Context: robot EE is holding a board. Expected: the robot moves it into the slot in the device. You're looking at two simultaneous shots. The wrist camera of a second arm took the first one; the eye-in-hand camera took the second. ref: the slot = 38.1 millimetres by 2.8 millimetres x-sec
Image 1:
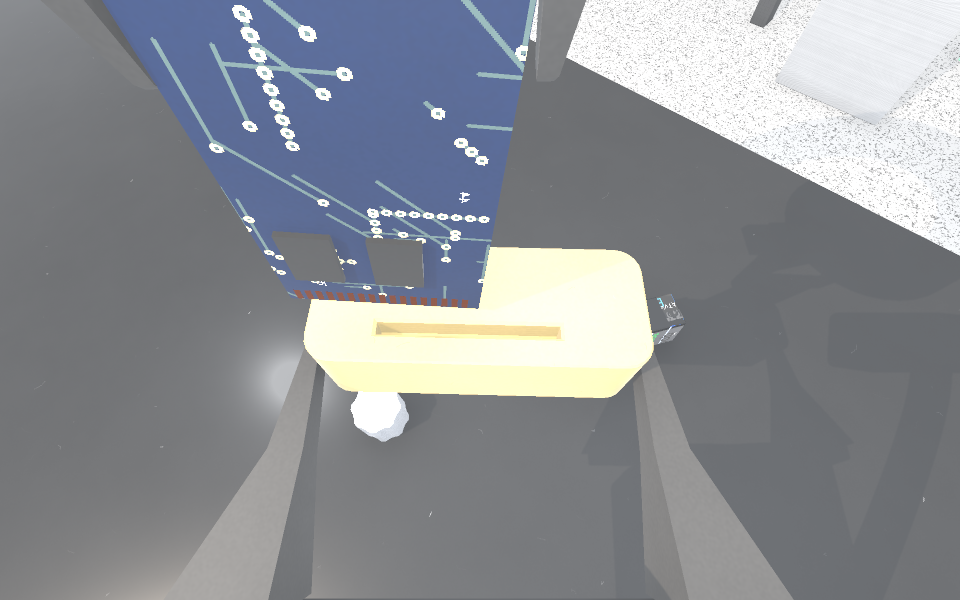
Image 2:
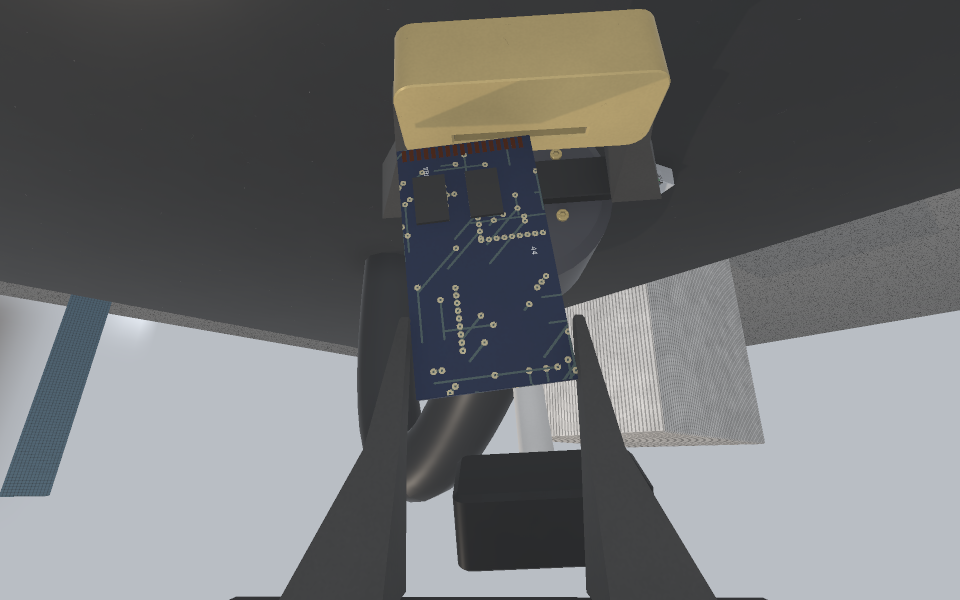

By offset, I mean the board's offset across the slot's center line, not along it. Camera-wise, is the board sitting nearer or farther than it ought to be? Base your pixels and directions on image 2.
nearer
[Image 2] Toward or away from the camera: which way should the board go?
Away from the camera
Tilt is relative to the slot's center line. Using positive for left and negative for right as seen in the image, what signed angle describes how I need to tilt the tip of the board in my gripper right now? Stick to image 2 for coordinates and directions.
-4°
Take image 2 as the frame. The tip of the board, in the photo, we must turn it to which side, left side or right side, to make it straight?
right
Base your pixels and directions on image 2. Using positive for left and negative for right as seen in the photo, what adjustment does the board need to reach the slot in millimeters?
-16.2 mm
